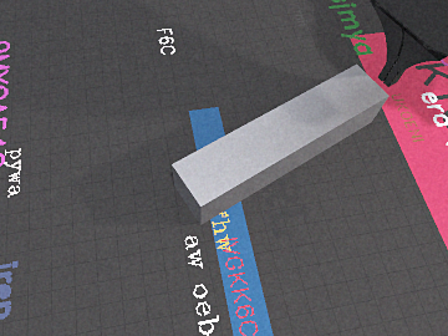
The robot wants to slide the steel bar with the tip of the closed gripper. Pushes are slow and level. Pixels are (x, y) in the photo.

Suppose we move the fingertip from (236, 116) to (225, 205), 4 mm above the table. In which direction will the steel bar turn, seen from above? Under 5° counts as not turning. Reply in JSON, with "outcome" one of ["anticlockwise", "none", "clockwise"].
{"outcome": "anticlockwise"}
